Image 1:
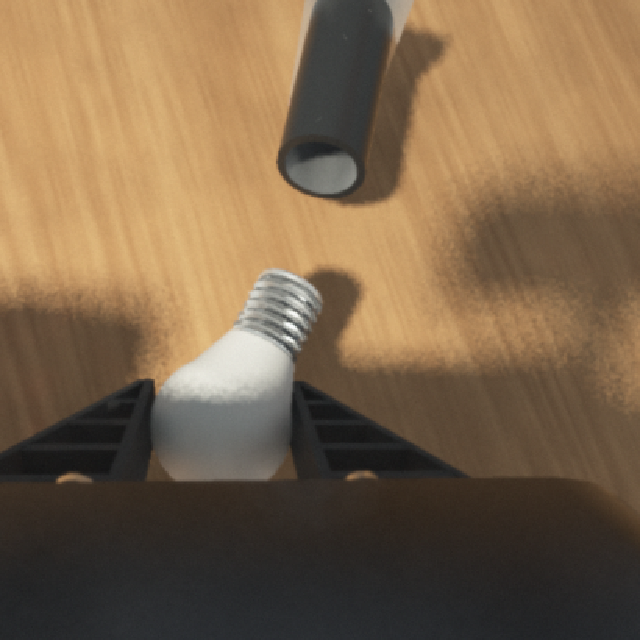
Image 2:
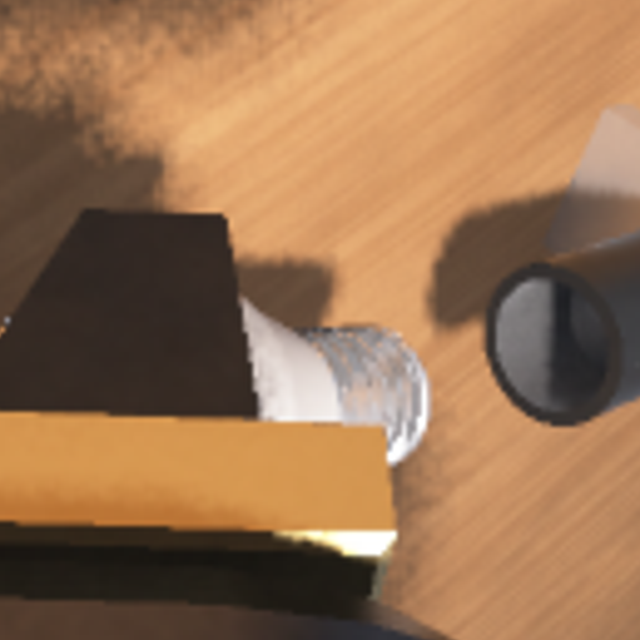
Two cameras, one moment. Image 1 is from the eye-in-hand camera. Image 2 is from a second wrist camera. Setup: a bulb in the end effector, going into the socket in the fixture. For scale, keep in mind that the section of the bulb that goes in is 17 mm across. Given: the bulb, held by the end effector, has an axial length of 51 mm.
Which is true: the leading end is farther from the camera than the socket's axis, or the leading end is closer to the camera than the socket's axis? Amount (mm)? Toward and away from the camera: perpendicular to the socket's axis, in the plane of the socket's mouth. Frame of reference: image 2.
farther, 1 mm

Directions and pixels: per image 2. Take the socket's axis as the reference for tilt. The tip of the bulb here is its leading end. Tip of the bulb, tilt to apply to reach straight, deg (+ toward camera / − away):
11°

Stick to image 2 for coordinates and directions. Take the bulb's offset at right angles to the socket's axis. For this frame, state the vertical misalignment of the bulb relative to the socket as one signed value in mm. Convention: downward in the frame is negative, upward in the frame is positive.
+2 mm

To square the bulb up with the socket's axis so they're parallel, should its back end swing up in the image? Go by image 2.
no

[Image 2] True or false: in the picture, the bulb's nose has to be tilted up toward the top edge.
True
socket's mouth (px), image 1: (320, 169)
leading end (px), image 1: (291, 289)
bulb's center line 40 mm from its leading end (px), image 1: (214, 441)
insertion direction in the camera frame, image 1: [0.20, -0.96, 0.20]
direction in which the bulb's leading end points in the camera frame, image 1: [0.43, -0.88, 0.21]
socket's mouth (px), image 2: (549, 346)
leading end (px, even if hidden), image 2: (373, 397)
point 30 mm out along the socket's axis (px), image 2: (391, 406)
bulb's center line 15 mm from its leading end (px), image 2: (288, 407)
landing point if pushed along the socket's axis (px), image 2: (541, 334)
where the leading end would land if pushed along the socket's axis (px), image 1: (317, 173)

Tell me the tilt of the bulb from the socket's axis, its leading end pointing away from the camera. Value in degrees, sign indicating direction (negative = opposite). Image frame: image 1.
1

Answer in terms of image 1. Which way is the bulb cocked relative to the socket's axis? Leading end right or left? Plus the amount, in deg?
right, 14 degrees

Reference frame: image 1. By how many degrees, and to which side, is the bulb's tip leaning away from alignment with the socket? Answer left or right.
14 degrees, right
